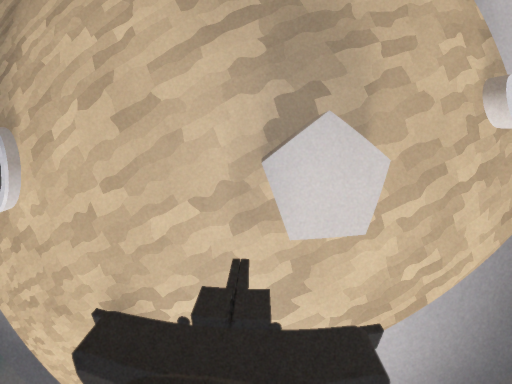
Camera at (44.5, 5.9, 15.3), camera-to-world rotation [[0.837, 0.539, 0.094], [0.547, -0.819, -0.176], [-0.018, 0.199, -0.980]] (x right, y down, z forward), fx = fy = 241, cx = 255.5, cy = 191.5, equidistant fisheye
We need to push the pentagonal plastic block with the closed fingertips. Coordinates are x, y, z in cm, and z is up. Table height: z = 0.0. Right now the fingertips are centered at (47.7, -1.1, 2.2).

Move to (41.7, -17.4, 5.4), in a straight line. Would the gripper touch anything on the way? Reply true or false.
false
